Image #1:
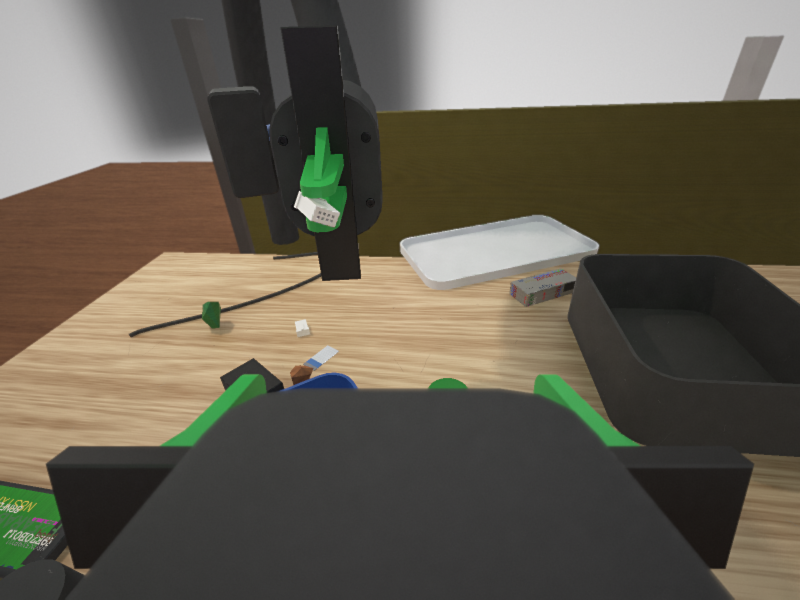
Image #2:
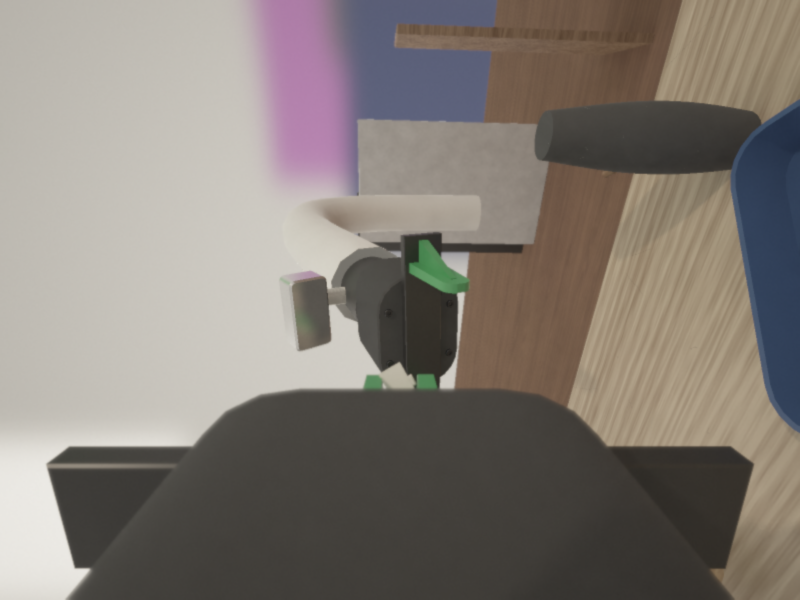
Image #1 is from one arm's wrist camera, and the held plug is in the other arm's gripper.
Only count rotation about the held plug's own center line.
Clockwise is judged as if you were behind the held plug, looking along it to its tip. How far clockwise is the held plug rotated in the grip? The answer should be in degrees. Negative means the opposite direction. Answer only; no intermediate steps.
-29.5
